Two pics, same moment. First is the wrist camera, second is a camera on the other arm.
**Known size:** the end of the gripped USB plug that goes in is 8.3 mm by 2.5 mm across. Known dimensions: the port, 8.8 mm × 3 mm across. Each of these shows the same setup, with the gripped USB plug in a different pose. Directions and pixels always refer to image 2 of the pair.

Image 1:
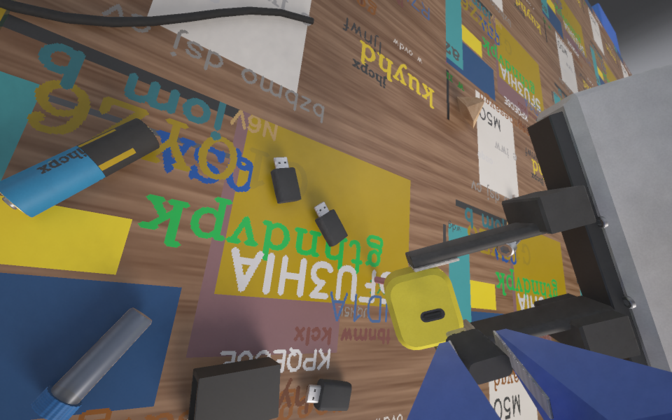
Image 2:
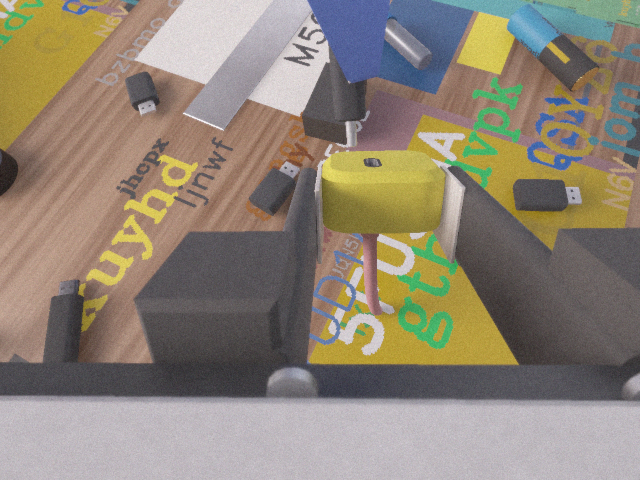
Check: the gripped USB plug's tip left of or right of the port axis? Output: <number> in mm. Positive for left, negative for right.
6

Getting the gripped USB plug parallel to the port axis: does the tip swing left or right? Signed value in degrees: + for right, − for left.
-4.4

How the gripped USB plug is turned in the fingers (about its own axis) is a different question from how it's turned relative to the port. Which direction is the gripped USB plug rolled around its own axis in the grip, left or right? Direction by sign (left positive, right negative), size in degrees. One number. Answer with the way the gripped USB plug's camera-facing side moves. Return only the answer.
0.3

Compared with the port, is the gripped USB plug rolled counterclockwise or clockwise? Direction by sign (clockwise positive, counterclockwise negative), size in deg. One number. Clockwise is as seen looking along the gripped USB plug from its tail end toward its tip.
0.3

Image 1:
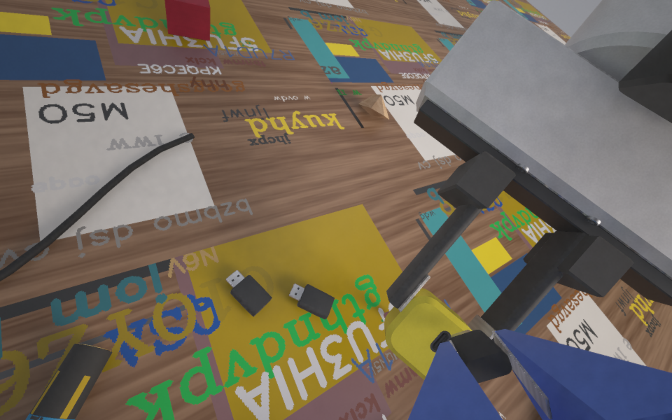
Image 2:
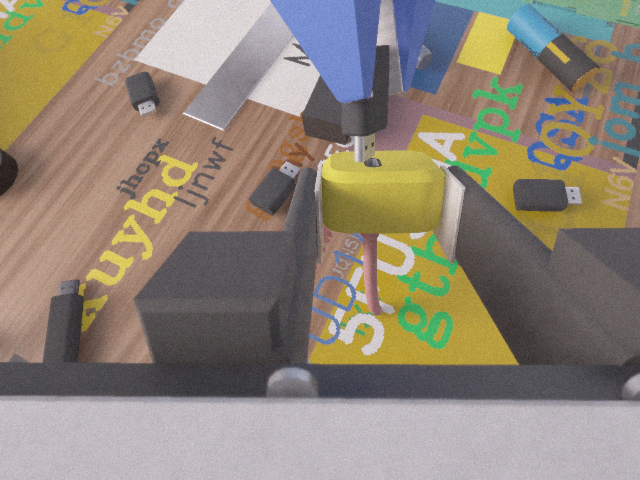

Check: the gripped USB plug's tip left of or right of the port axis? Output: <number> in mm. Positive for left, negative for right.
2

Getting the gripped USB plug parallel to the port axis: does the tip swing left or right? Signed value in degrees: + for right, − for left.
-0.8

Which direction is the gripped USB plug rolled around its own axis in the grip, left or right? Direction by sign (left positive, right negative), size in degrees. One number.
-3.6

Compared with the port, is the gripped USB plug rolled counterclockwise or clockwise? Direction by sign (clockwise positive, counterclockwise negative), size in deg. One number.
31.0

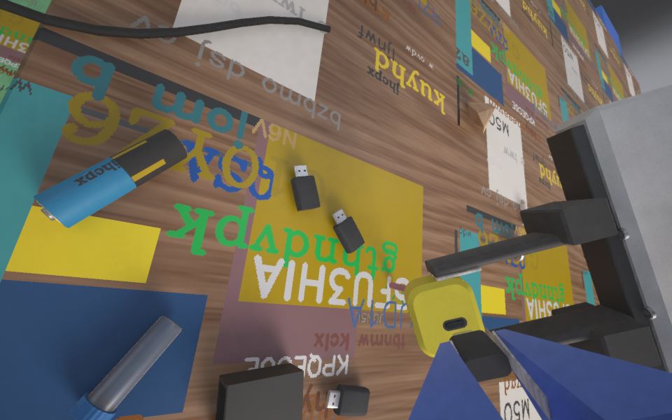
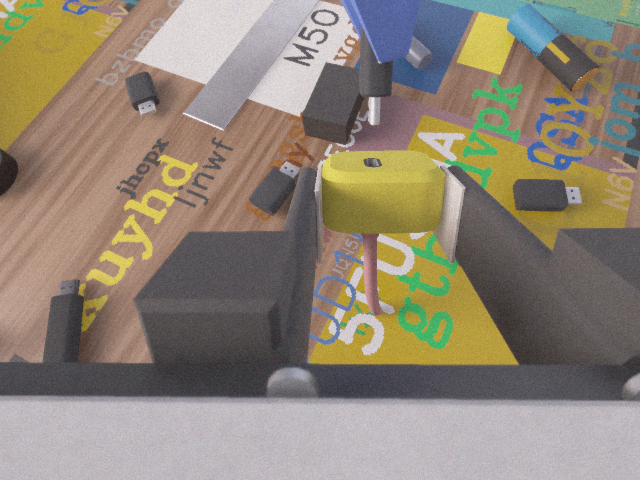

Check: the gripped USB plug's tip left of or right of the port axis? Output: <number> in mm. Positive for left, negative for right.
0

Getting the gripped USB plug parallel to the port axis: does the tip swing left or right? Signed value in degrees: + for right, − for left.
0.0

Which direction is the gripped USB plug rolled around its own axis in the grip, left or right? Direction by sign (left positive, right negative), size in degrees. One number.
0.0

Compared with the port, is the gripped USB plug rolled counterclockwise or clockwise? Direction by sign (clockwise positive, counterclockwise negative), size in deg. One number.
0.0

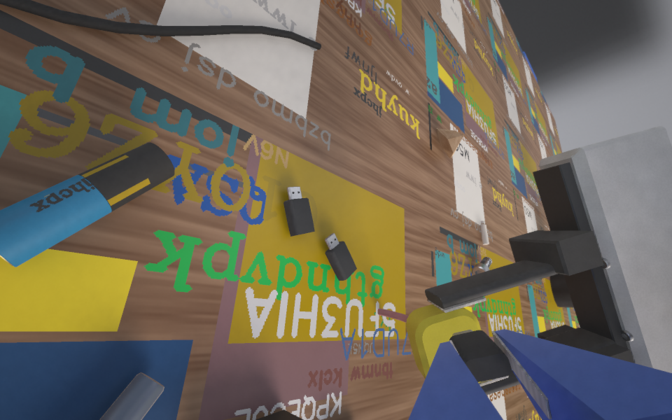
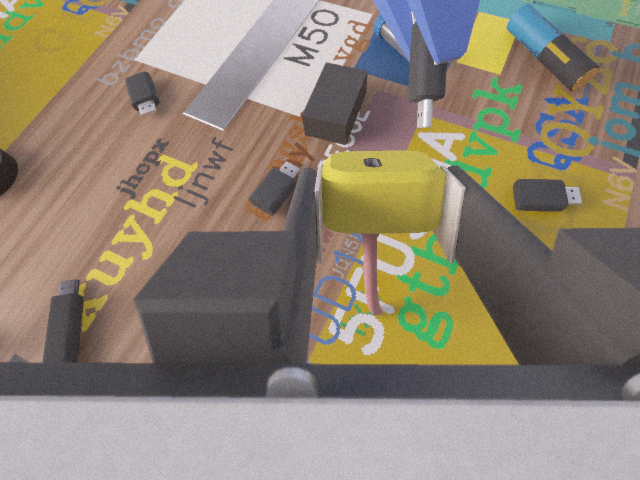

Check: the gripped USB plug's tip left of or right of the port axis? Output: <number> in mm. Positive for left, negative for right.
-13

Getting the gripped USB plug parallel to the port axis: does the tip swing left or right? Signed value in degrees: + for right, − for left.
-1.4

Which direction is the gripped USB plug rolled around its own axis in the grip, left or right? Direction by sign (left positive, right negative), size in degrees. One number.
0.0

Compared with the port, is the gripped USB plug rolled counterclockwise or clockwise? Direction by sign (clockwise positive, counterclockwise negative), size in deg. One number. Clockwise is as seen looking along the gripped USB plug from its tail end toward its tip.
-0.6

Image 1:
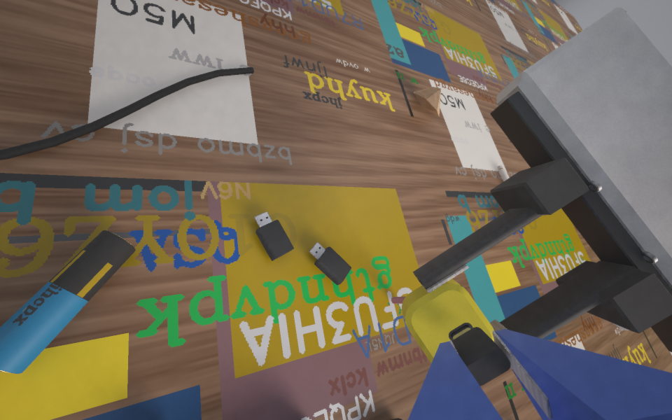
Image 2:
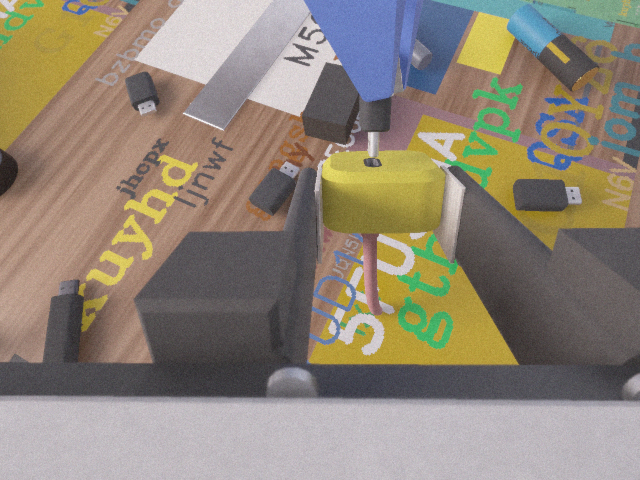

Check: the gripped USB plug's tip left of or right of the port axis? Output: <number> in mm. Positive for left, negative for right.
0

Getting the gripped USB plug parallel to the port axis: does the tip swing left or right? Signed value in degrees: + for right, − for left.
0.0

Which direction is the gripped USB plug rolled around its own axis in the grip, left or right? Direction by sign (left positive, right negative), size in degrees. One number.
-18.2

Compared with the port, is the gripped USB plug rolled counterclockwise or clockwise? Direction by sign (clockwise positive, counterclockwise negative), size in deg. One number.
0.0
